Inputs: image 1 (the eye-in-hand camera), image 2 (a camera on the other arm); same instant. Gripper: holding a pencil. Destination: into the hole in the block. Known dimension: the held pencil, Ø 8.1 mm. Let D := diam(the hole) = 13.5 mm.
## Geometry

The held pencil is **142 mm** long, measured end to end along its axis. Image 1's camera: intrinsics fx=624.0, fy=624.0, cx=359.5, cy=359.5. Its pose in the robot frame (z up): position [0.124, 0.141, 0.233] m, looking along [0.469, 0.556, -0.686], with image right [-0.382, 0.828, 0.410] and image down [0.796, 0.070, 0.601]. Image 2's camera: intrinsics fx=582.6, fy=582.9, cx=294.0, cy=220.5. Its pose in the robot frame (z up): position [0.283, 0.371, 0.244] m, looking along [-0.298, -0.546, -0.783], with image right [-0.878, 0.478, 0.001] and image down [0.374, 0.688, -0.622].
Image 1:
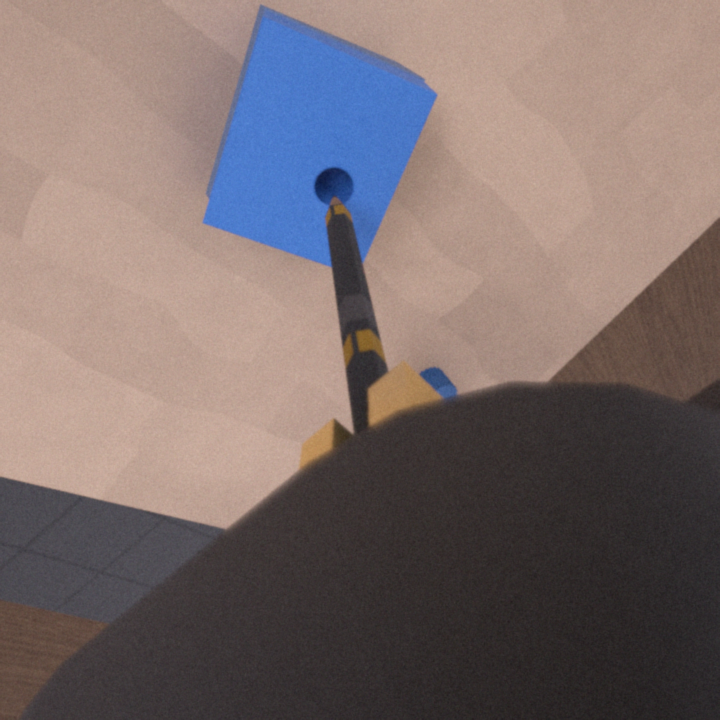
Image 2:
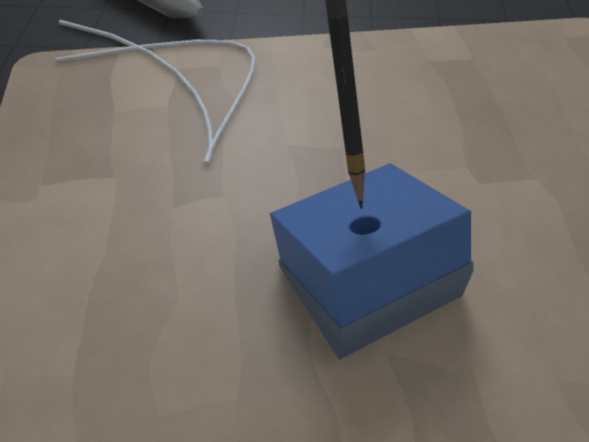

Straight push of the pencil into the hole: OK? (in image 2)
Yes. It's lined up and straight, so guide it straight in.
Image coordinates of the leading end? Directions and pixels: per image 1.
(334, 196)
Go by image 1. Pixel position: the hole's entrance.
(334, 187)
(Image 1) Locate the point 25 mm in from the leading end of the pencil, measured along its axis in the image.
(339, 222)
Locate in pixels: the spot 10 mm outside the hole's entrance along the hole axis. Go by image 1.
(335, 196)
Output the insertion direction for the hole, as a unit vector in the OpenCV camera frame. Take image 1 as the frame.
[-0.09, -0.54, 0.84]
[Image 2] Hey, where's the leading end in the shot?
(361, 208)
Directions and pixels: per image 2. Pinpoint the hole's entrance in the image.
(364, 224)
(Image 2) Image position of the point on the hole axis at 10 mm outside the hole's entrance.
(362, 205)
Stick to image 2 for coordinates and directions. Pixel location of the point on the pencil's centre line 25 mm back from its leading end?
(355, 156)
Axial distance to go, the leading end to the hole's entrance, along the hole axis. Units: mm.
8.4 mm
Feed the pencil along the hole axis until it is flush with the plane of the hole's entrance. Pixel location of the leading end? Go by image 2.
(363, 224)
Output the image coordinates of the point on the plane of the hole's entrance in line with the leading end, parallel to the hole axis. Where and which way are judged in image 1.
(332, 188)
